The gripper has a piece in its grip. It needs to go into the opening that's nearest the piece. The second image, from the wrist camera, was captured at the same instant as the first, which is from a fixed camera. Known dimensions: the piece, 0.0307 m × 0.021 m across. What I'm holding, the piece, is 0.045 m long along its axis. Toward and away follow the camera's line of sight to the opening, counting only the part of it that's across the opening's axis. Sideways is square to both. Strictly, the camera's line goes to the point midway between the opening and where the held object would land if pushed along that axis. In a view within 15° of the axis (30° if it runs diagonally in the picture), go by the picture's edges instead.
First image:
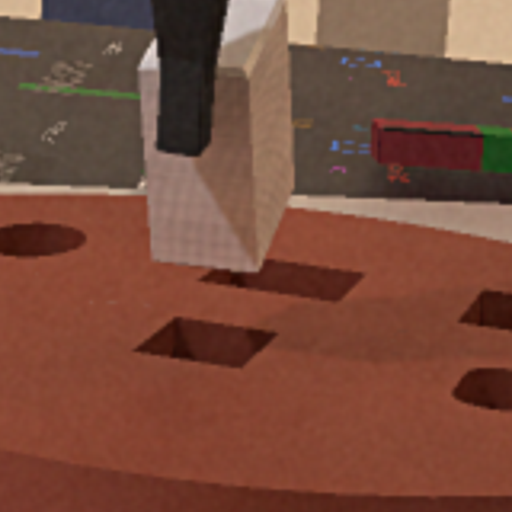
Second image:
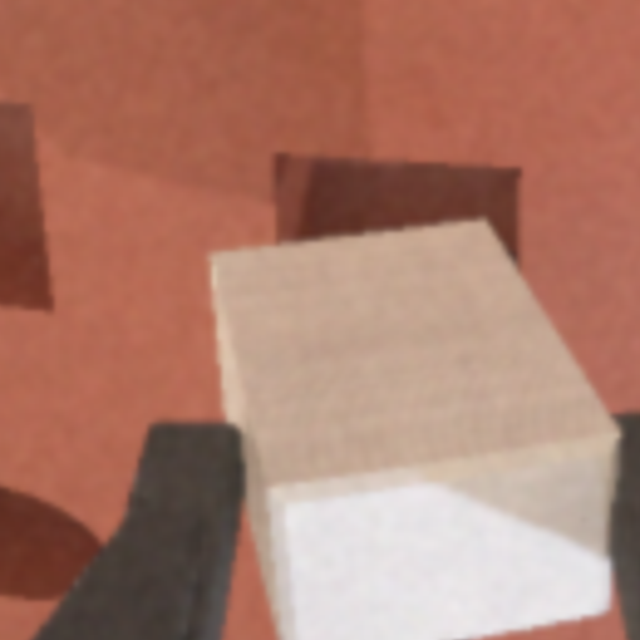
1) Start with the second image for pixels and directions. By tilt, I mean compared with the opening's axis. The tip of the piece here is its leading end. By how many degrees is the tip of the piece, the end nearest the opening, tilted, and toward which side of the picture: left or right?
21.6° to the left
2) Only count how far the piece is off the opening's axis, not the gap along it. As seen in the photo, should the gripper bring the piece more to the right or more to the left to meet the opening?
It should bring it more to the right.
